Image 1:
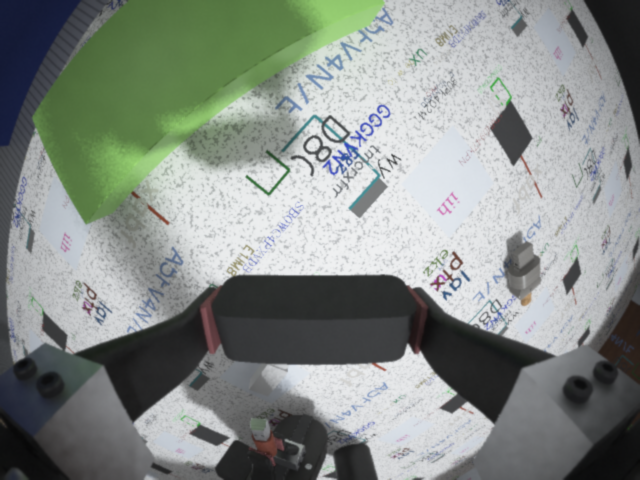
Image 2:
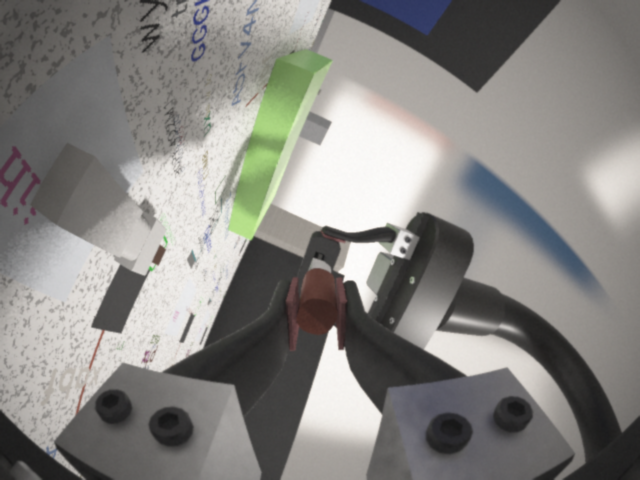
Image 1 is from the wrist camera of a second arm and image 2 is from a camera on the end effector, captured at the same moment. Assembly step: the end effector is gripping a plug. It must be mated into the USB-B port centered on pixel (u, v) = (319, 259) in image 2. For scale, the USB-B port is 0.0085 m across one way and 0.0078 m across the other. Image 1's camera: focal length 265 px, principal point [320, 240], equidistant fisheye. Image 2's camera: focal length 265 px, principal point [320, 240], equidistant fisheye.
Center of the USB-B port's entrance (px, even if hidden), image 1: [275, 337]
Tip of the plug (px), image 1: [258, 424]
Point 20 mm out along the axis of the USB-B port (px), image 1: [281, 378]
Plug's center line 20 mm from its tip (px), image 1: [264, 440]
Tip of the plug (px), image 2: [318, 270]
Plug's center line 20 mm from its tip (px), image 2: [317, 293]
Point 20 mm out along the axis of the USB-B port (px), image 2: [318, 270]
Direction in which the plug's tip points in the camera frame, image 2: [0.01, -0.24, 0.97]
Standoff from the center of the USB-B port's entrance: 66.6 mm
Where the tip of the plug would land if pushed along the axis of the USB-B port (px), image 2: [320, 232]
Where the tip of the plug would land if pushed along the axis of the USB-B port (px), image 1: [226, 323]
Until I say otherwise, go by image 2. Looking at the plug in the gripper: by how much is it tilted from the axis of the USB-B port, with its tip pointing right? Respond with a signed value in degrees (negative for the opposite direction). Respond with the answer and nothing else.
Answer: 0
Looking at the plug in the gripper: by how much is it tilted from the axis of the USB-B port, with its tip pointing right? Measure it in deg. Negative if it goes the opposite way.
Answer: 0
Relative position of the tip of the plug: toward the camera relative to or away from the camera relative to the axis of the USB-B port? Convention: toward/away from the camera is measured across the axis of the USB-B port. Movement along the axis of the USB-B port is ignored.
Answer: Toward
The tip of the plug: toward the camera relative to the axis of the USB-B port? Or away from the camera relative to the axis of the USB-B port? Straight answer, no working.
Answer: Toward
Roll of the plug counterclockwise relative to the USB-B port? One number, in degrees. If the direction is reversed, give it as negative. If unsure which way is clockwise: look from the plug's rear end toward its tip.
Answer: 0
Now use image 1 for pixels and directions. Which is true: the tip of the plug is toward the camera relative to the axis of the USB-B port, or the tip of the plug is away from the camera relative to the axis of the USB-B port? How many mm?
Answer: Away, 10.4 mm
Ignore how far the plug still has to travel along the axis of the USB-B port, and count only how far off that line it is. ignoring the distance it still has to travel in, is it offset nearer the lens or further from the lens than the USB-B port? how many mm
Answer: further from the lens, 10.4 mm
